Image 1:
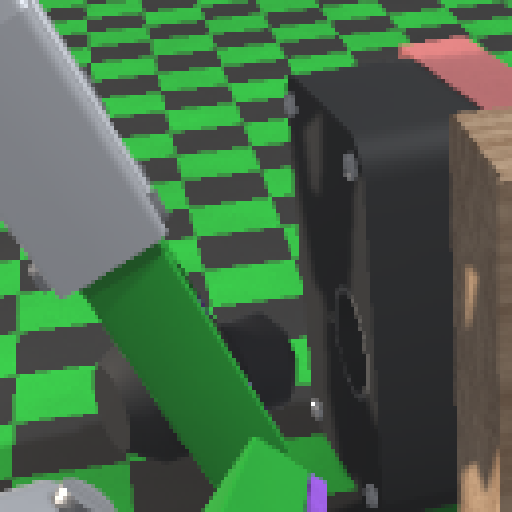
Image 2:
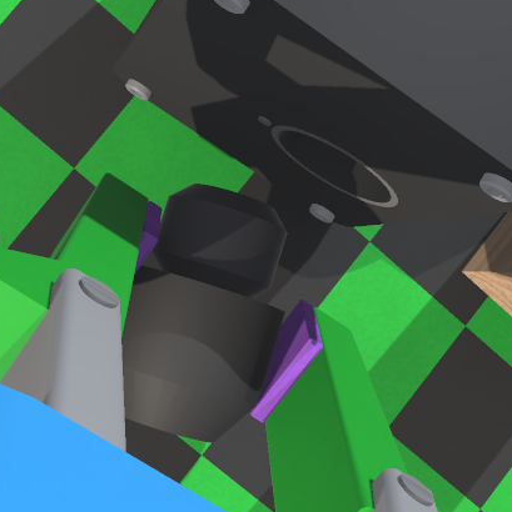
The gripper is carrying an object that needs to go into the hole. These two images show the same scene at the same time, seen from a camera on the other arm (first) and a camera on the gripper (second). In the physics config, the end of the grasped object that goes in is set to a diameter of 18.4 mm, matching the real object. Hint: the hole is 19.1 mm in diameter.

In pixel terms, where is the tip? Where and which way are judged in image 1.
(281, 355)

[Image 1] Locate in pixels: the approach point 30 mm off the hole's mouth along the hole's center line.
(192, 374)

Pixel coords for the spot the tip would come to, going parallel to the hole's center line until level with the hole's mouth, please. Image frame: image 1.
(338, 344)

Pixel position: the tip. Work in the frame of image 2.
(233, 197)

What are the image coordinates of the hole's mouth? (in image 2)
(334, 167)

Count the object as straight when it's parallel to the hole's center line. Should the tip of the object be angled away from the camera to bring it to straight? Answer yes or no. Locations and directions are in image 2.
yes

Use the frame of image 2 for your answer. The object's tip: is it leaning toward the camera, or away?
toward

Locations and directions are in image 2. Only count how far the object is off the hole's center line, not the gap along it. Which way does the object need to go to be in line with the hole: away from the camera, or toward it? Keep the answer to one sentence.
It needs to go toward the camera.

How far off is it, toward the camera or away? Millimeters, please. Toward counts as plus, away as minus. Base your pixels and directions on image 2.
-2.4 mm

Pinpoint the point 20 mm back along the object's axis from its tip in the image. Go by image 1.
(187, 385)

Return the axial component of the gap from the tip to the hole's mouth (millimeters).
11.3

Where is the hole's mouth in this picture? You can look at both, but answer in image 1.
(351, 343)

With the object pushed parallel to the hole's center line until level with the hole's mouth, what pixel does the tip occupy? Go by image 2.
(272, 134)

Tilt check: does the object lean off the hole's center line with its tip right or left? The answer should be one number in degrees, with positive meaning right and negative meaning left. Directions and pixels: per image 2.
-14

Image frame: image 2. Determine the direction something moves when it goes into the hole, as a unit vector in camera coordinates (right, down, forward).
[0.52, -0.85, 0.08]

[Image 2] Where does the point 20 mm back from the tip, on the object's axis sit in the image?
(193, 326)

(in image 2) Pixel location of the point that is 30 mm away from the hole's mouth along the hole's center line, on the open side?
(227, 341)
